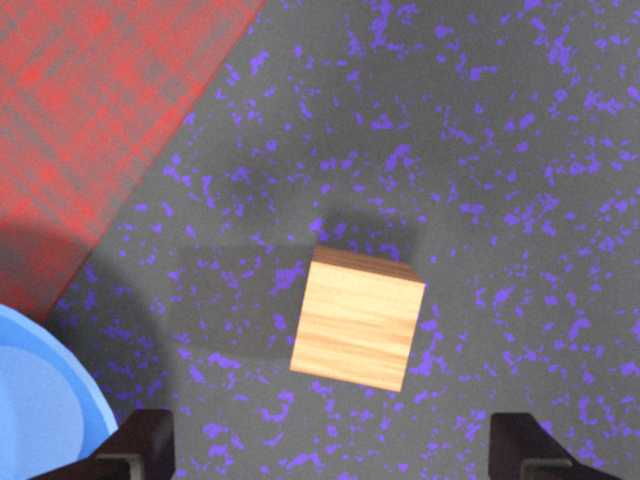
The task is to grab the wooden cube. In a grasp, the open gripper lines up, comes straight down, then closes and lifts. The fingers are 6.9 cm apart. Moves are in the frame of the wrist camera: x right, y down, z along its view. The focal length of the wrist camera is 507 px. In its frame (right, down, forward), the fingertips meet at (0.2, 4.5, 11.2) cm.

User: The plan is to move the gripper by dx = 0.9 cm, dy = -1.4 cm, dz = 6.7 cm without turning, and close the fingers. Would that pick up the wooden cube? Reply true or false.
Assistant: true

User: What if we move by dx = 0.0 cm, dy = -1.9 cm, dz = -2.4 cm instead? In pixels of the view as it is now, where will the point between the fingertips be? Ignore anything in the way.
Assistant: (333, 387)
